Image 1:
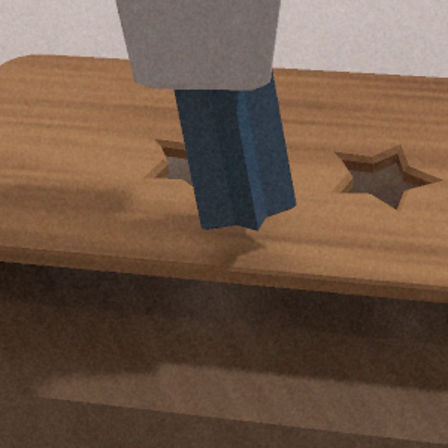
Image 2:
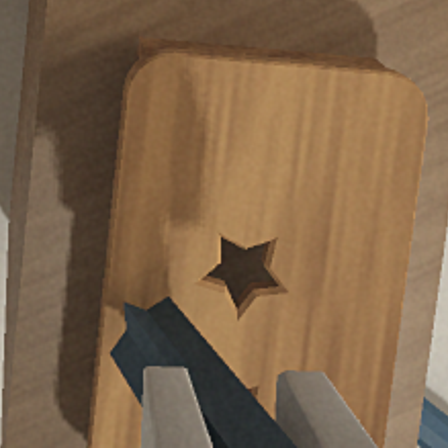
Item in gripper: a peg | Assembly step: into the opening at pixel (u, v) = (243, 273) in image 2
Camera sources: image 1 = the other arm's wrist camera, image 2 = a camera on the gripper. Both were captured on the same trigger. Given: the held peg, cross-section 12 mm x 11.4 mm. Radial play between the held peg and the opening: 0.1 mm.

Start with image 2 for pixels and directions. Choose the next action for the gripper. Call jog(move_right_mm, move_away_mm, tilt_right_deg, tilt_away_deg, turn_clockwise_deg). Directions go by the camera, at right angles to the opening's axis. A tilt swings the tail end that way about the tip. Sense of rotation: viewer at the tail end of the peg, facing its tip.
jog(17.2, -1.8, -16, 6, 3)
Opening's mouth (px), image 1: (195,161)
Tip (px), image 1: (245,214)
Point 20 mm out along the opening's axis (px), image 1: (192,34)
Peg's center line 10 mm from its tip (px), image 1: (231,139)
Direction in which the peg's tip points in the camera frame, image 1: [0.20, 0.95, 0.24]
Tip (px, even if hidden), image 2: (145,332)
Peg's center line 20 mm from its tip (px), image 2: (208,420)
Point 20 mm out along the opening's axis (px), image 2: (288,377)
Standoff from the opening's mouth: 0.36 cm
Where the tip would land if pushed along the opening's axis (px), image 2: (141,315)
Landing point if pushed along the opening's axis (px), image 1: (245,237)
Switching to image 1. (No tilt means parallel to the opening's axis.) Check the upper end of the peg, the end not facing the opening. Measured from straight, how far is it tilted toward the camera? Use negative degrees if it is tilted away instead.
-14°
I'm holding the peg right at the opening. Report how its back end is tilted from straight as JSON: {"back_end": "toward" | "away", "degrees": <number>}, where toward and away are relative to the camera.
{"back_end": "away", "degrees": 14}
